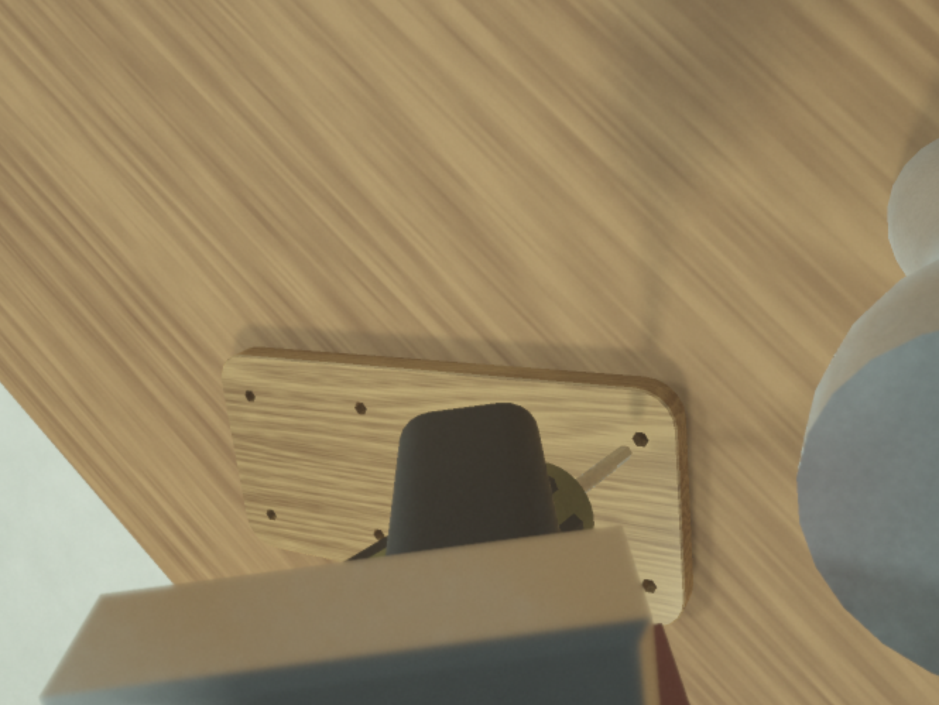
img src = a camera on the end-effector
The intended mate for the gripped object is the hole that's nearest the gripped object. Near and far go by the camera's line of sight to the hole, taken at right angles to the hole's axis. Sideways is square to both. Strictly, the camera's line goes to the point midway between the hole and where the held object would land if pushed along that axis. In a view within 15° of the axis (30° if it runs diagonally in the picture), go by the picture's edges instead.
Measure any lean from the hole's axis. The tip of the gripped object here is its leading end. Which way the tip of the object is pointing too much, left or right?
It points too much to the right.
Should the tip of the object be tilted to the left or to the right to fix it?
The tip should be tilted to the left.
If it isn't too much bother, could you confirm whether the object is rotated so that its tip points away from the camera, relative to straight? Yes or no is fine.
Yes
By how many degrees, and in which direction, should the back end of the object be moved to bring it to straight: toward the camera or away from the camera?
7°, away from the camera
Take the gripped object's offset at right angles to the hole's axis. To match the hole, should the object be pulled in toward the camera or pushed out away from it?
Pulled in
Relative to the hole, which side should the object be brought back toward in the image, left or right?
Right
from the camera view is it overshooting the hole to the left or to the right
to the left
